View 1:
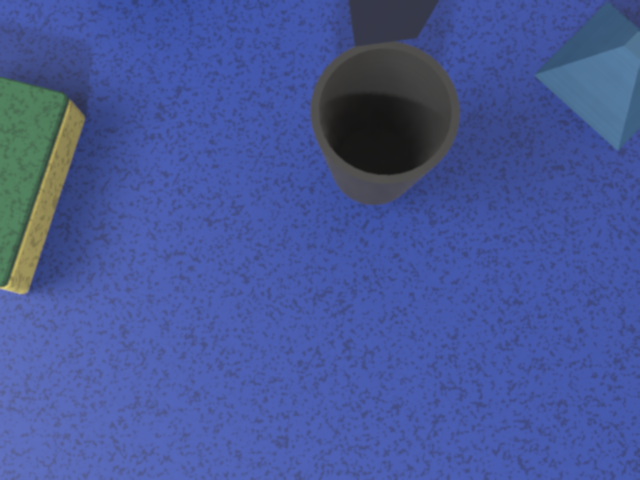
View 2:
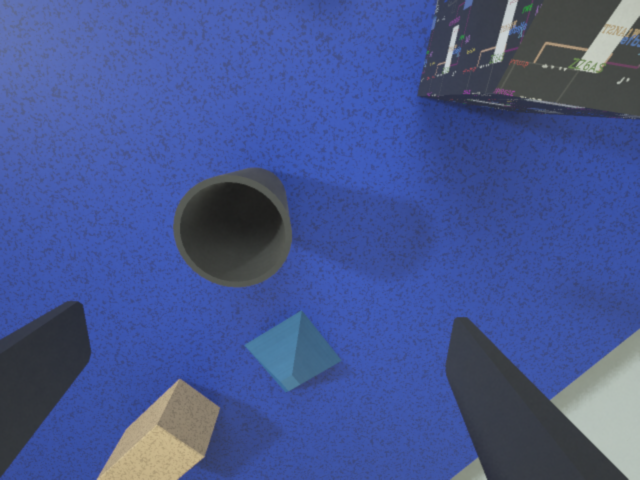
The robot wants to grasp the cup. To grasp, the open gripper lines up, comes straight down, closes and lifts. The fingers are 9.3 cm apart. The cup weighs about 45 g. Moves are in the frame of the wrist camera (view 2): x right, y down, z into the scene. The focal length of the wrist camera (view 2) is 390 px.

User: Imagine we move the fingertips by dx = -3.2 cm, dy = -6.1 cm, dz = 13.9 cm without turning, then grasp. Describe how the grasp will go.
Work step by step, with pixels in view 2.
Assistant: Open fingertips: [170, 177] and [322, 185]
Their height above the table: 3.8 cm
Way in: clear.
The fingers overlap it by 4.3 cm from their tips.
Width at the pads: 5.9 cm
Once gripped, the pads press on it about 5° from head-on.
Weight: about 45 g
Center of mass: [246, 212], 2.1 cm horizontally from the middle of where it's gripped
The pads can hold that.
Answer: It's held firmly, and lifts cleanly.
